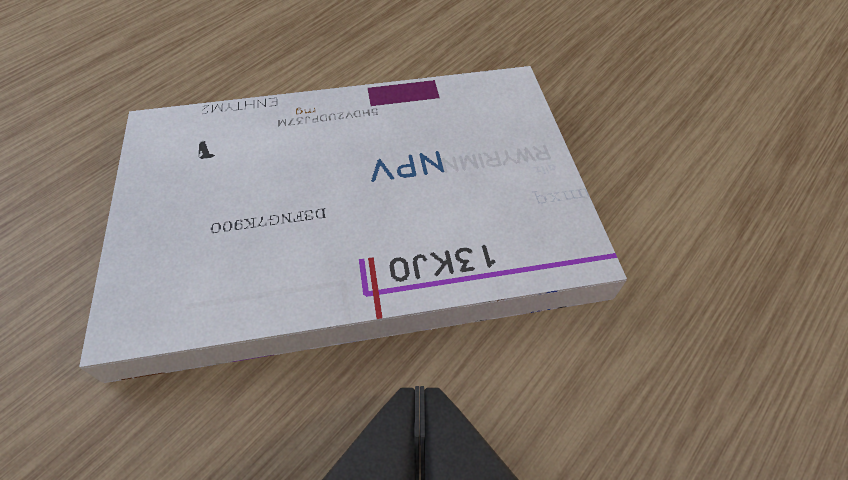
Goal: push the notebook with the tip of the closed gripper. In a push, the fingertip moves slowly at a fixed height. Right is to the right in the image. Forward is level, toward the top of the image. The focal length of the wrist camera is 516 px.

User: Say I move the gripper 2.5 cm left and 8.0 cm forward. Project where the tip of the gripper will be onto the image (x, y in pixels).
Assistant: [348, 178]

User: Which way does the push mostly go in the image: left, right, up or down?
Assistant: up

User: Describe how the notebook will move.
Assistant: It slides along with almost no turn.

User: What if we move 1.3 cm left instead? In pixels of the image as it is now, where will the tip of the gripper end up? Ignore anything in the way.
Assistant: [370, 410]
